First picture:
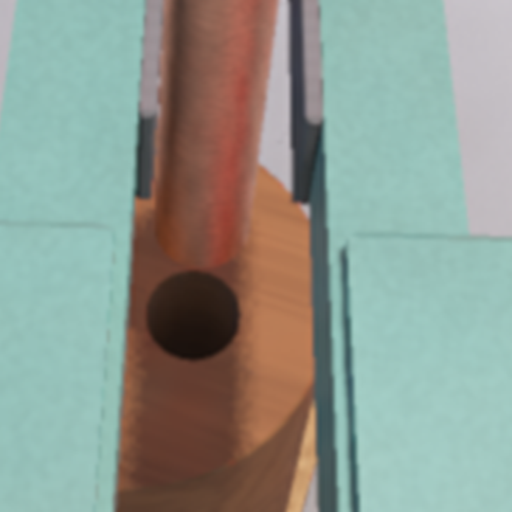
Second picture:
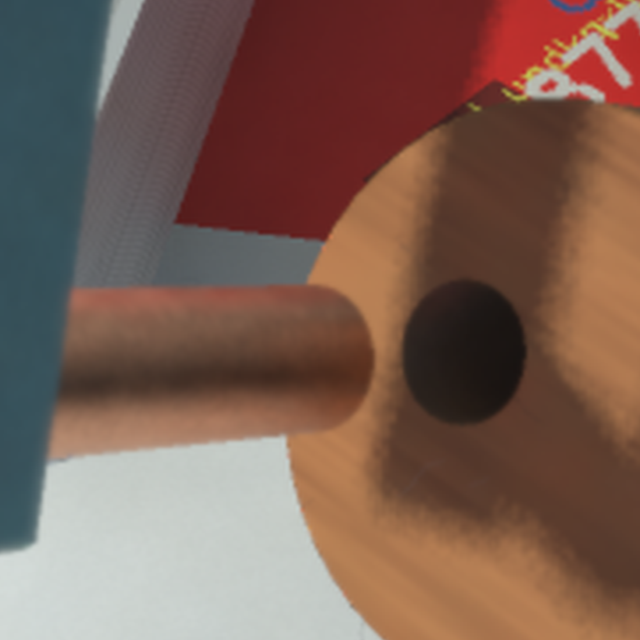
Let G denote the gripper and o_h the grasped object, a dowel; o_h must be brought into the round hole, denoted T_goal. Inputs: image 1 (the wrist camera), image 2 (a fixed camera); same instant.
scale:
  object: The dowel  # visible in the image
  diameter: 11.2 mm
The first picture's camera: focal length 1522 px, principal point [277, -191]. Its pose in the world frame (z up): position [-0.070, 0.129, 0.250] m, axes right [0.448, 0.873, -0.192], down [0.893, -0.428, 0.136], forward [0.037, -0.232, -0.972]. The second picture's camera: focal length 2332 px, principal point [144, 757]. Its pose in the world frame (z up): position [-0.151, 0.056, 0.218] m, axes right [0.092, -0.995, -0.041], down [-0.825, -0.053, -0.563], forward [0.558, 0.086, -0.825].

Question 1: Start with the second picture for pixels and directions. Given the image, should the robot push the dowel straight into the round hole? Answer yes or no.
Yes. It's lined up and straight, so guide it straight in.

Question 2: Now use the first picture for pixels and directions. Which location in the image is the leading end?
[201, 223]

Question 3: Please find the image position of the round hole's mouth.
[193, 314]

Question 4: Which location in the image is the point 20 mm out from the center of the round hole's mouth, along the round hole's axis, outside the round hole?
[200, 235]

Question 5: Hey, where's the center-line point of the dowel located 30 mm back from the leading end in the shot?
[215, 72]

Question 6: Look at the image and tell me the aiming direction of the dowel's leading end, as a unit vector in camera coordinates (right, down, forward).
[-0.08, 0.71, 0.70]

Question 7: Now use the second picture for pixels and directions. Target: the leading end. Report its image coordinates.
[313, 359]

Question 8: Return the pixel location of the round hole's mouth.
[462, 353]

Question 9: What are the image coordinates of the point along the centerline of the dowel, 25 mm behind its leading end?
[109, 370]

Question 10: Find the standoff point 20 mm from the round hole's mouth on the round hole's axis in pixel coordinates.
[331, 358]

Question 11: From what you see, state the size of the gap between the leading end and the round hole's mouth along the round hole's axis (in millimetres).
22.6 mm

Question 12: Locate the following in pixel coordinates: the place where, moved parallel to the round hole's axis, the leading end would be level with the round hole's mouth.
[462, 353]

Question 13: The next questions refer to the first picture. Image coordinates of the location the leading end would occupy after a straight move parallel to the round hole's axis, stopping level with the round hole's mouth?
[193, 314]

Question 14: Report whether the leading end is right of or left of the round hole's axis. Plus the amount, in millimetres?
0.0 mm
